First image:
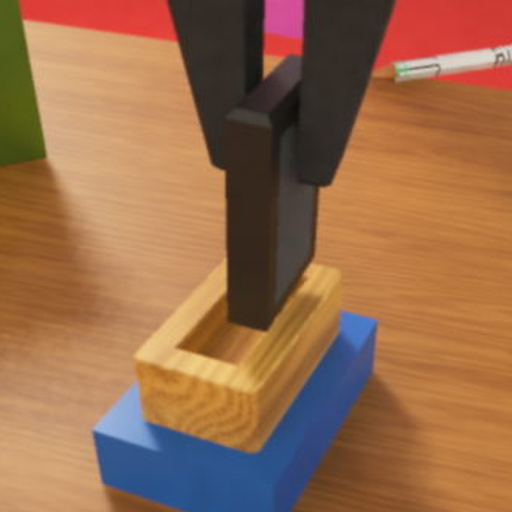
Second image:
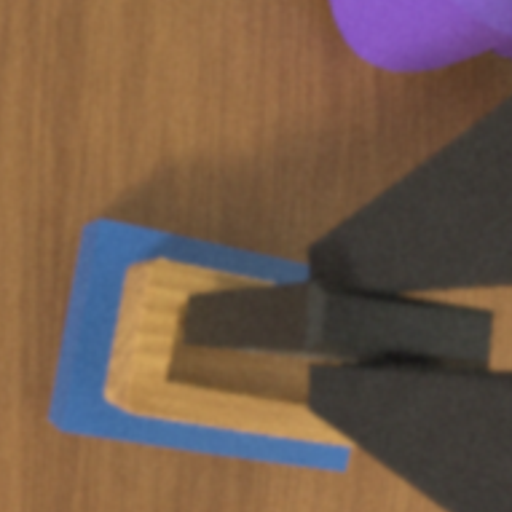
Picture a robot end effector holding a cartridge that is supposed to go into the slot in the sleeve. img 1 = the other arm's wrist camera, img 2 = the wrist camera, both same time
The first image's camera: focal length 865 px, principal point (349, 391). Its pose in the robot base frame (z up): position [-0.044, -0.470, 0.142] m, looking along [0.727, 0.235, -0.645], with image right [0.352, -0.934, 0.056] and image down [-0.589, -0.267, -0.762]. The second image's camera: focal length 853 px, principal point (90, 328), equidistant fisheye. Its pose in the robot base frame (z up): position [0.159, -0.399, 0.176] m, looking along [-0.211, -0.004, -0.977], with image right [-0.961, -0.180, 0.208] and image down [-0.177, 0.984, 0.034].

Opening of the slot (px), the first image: (246, 310)
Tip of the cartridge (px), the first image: (273, 292)
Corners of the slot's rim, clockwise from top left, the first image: (252, 264), (306, 278), (238, 364), (178, 347)
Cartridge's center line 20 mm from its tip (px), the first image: (275, 211)
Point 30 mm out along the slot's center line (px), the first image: (242, 184)
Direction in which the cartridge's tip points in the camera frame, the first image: [-0.08, 0.74, 0.67]
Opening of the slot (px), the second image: (264, 358)
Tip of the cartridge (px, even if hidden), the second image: (260, 329)
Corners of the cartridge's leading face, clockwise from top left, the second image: (191, 303), (327, 321), (324, 353), (188, 337)
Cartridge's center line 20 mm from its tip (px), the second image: (314, 329)
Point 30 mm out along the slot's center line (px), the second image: (343, 371)
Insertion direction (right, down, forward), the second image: [-0.21, -0.03, 0.98]
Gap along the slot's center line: 4 mm
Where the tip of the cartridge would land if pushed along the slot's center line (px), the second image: (251, 328)
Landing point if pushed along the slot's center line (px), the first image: (273, 307)
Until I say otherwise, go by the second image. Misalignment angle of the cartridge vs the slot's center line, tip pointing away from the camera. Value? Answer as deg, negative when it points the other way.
-2
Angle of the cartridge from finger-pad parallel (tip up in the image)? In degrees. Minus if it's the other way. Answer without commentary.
0
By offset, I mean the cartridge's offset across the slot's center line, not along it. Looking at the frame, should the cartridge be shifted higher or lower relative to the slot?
Lower
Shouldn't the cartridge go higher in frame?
No
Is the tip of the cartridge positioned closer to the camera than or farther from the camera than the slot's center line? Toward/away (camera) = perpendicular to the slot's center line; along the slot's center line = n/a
Closer
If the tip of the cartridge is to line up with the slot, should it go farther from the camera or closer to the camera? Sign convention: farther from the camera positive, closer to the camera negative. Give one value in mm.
3
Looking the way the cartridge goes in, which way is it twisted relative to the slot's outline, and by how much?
Counterclockwise, 4°
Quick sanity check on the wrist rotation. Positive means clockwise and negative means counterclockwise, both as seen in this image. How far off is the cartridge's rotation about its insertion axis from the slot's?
-4°
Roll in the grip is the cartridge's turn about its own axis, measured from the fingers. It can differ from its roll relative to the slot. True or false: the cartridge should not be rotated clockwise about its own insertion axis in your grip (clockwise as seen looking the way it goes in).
True
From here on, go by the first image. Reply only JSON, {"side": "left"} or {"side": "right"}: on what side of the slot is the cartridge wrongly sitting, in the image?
{"side": "right"}
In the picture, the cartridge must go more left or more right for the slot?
More left
